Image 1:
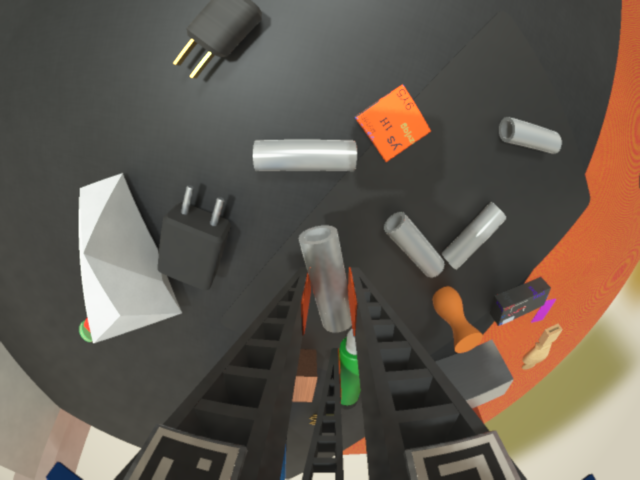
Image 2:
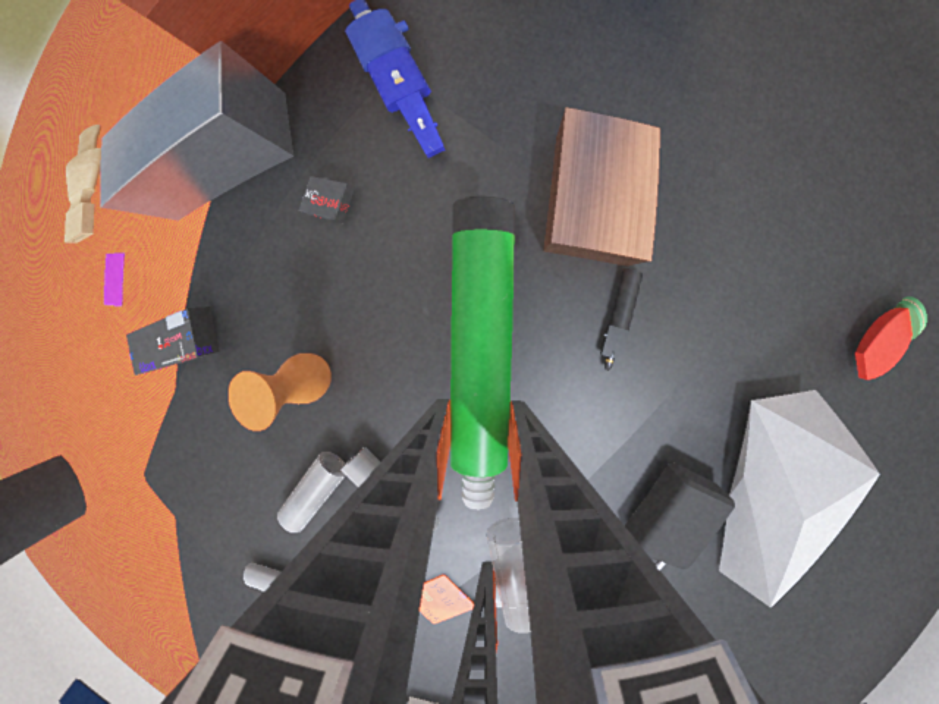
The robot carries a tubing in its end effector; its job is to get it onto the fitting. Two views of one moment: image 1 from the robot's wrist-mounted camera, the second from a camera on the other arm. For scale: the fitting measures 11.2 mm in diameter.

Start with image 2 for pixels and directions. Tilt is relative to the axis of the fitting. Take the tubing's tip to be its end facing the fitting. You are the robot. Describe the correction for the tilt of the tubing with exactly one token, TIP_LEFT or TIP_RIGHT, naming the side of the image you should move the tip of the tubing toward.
TIP_RIGHT

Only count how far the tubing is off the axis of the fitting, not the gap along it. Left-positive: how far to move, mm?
11.2 mm

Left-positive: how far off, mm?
-11.2 mm

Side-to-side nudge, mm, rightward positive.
-11.2 mm

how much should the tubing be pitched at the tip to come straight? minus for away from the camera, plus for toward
-5°

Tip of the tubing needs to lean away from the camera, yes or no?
Yes
